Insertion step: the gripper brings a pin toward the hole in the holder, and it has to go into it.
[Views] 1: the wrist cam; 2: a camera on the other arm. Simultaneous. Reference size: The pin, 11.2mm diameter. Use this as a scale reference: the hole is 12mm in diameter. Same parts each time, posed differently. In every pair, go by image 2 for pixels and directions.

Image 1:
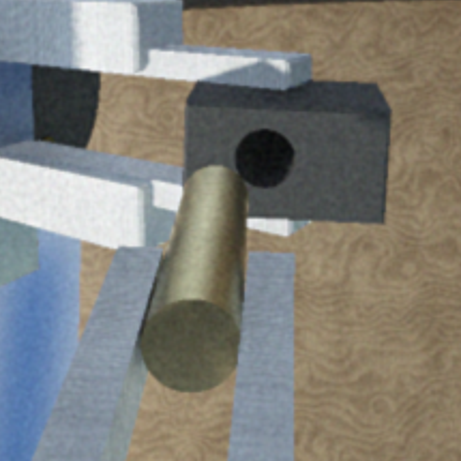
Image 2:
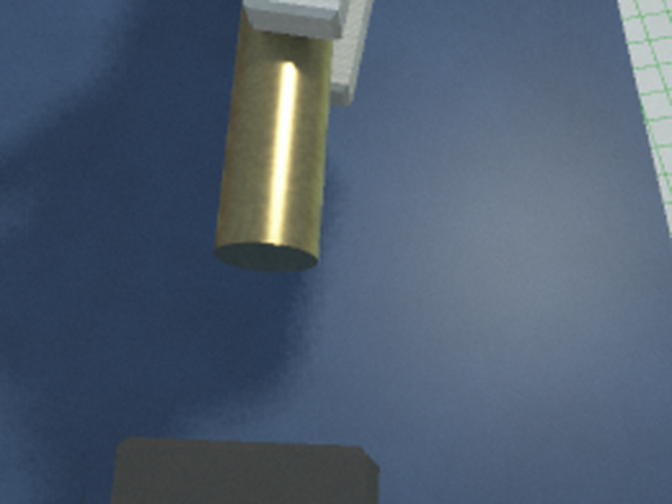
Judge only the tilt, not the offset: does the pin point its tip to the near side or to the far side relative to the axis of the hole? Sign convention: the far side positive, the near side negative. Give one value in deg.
-2
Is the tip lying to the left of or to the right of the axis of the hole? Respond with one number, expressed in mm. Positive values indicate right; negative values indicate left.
-0.5
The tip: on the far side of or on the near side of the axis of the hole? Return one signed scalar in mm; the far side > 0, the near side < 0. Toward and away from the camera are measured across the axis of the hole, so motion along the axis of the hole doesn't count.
-7.7
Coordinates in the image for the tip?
(266, 258)
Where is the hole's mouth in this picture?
(258, 448)

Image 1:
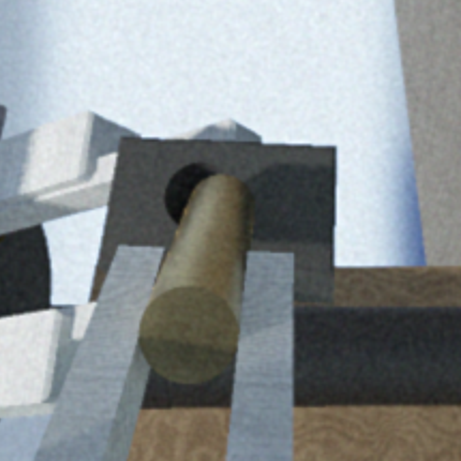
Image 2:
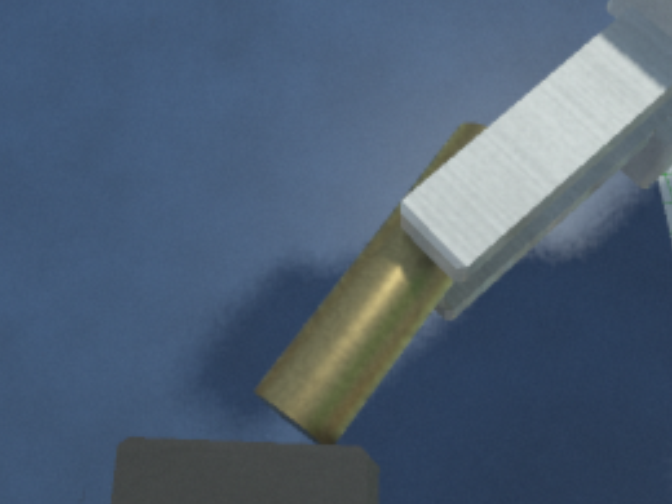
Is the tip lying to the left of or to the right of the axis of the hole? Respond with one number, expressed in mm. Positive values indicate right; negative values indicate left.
3.5
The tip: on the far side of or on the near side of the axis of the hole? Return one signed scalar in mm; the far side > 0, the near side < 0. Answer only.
4.6
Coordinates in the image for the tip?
(291, 421)
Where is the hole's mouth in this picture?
(258, 448)

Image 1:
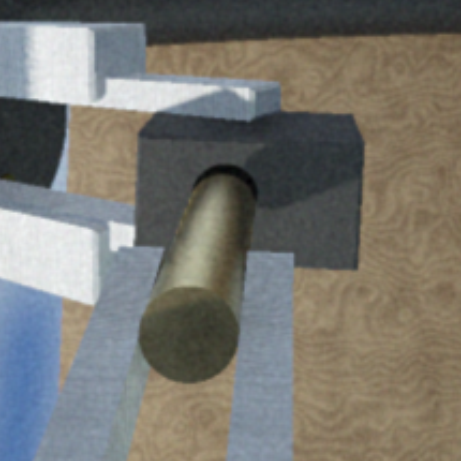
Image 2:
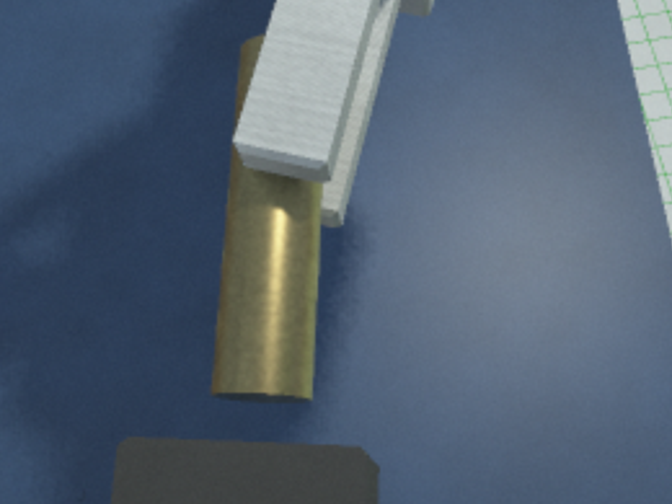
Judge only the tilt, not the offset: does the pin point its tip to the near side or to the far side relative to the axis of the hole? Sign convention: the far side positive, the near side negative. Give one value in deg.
0
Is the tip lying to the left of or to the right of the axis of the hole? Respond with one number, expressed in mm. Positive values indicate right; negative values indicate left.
0.0
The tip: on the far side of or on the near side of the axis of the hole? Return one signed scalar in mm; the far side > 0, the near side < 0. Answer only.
0.0
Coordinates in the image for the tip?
(261, 398)
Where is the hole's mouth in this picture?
(258, 448)
